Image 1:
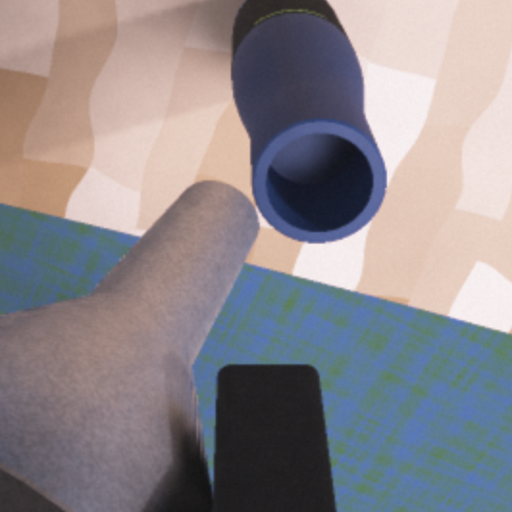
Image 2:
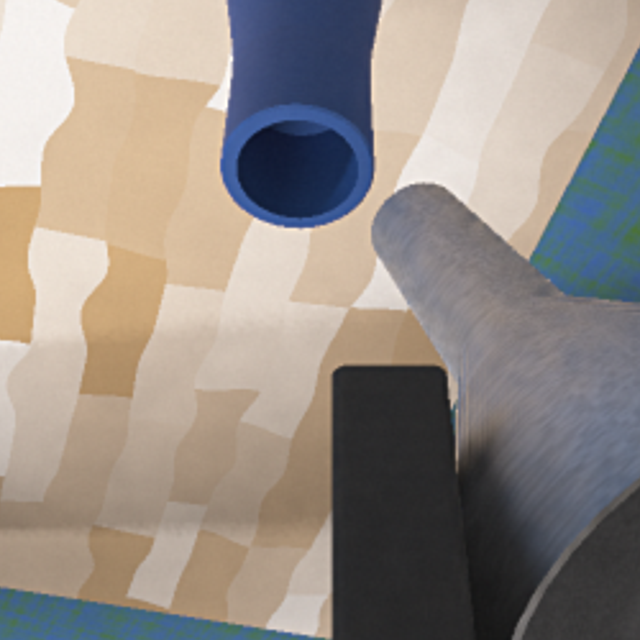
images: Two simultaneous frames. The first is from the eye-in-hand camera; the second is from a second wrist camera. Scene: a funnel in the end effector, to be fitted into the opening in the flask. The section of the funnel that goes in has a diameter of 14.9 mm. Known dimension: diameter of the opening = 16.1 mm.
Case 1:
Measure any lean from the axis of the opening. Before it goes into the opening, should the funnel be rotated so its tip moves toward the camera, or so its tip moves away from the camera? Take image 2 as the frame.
It should be rotated so its tip moves toward the camera.
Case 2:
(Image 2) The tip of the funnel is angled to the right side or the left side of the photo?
It is angled to the left side.
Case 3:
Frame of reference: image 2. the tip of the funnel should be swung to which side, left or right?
right
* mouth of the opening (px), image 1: [319, 183]
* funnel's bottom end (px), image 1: [218, 218]
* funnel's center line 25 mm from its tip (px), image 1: [142, 328]
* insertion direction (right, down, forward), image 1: [0.00, -0.55, 0.83]
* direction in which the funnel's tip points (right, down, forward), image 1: [0.34, -0.63, 0.70]
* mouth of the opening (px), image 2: [297, 170]
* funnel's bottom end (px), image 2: [415, 225]
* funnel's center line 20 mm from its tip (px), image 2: [489, 313]
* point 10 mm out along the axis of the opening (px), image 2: [295, 218]
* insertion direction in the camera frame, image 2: [0.00, -0.62, 0.79]
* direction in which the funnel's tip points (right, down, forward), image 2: [-0.34, -0.46, 0.82]
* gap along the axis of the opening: 11.9 mm
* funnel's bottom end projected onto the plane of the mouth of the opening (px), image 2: [410, 168]
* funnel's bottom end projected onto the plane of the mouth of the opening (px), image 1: [219, 185]
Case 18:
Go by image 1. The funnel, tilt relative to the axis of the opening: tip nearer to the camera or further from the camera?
nearer
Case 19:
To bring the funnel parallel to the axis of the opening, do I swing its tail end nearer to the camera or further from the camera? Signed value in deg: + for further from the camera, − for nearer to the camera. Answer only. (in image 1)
-7
